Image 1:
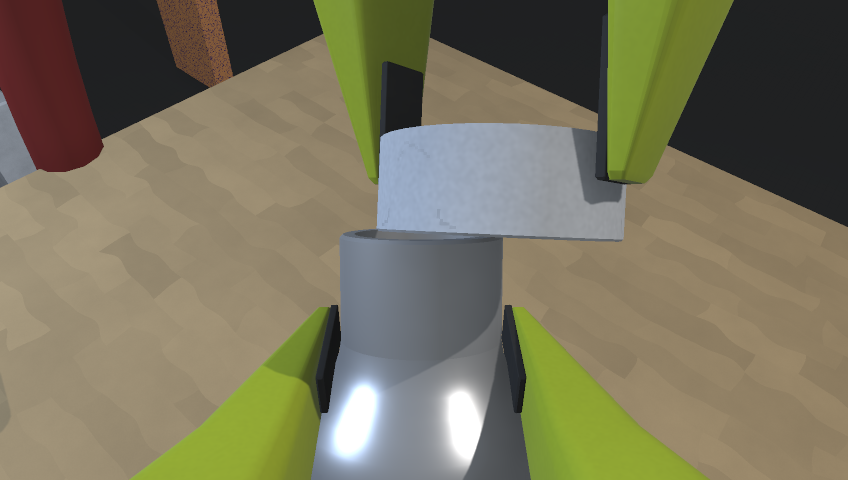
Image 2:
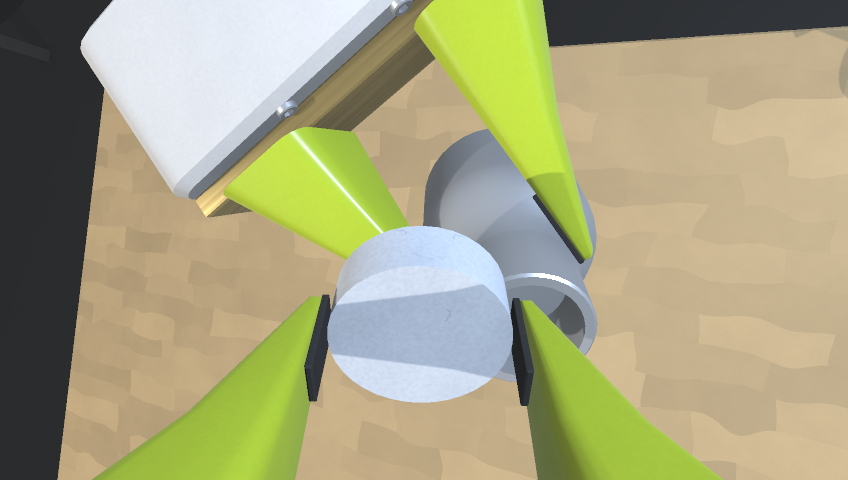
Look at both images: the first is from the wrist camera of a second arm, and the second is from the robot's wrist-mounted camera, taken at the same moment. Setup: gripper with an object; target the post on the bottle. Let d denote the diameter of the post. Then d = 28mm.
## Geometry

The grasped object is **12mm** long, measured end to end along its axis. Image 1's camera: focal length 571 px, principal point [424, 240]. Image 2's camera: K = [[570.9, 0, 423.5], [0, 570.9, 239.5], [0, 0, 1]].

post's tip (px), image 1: [421, 233]
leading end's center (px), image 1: [496, 235]
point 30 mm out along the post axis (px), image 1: [421, 54]
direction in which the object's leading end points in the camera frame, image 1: [-0.04, 1.00, 0.02]
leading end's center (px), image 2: [421, 296]
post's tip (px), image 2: [527, 332]
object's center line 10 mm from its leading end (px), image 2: [420, 331]
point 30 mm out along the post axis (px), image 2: [554, 453]
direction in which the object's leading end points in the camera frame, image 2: [0.01, -0.56, 0.83]
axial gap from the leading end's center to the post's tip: 0.0015 m
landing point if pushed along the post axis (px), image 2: [421, 291]
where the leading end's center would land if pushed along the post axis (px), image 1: [496, 246]

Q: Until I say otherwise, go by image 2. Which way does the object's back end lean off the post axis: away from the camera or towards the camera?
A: away

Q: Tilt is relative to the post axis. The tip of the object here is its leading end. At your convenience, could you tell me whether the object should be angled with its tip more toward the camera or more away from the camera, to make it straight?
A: Away

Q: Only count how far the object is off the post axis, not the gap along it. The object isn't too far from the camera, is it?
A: No, it isn't.

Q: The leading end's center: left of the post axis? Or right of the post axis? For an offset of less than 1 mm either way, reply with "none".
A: left

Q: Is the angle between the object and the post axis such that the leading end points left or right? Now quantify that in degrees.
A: 0°

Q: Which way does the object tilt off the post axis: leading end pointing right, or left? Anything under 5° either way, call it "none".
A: none
